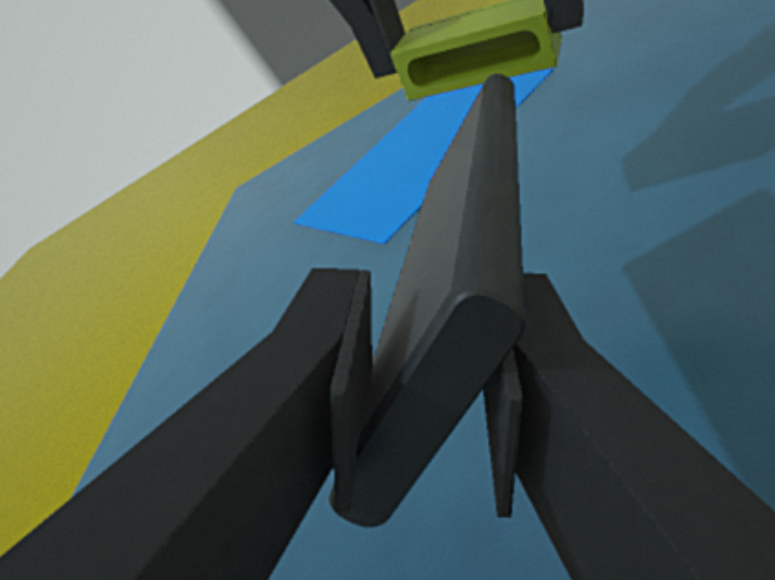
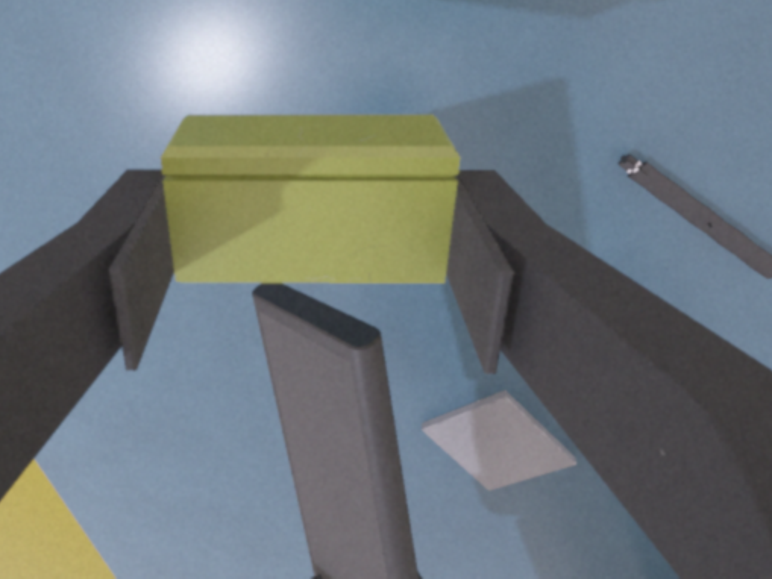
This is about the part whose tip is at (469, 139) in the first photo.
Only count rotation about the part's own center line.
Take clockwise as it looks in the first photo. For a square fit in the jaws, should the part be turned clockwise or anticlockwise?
Anticlockwise

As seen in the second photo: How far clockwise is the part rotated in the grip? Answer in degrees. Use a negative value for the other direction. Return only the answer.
-26.0

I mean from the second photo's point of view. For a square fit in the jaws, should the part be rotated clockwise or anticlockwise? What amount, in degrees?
Clockwise, 26.0°

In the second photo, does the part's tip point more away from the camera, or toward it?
Toward

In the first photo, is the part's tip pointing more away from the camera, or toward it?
Away
